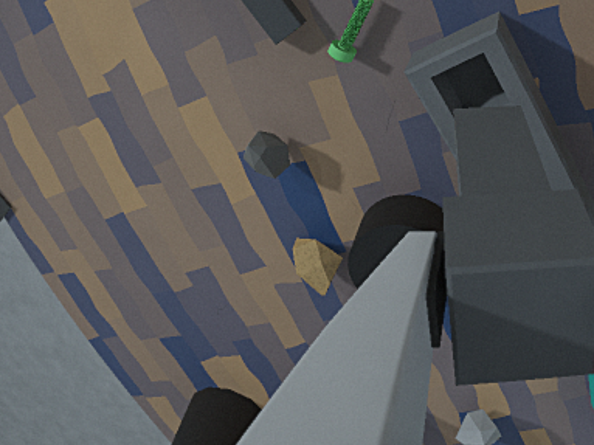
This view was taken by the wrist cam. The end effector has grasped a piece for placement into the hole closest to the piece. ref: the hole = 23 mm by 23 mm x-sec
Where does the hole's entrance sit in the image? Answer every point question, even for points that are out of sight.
(470, 89)
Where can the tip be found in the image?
(488, 138)
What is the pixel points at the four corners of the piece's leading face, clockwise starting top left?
(453, 108), (520, 105), (521, 165), (456, 169)
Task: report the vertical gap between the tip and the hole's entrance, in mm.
42.7 mm
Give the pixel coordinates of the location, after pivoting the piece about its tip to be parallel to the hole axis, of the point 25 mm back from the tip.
(484, 173)
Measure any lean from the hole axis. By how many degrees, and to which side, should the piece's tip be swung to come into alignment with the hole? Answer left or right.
6 degrees, right
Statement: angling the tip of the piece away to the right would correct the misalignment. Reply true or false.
true
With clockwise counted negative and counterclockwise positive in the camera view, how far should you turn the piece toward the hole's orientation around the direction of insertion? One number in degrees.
+25°
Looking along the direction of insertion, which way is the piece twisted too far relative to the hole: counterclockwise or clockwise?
clockwise
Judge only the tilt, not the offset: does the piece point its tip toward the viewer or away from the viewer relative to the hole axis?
away
